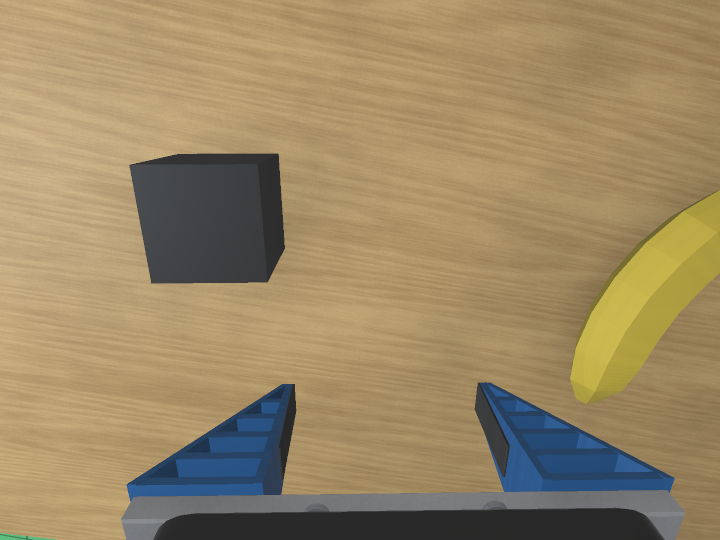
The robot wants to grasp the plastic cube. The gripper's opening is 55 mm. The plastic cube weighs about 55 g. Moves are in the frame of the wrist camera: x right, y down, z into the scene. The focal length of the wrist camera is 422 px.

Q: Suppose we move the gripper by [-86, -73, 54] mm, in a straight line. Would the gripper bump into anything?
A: Yes

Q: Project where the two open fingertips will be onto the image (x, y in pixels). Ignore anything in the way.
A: [115, 189] and [243, 189]

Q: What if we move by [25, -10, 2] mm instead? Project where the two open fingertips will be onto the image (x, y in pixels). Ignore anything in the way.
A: [376, 362] and [553, 361]

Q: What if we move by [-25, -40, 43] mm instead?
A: [251, 267] and [386, 267]
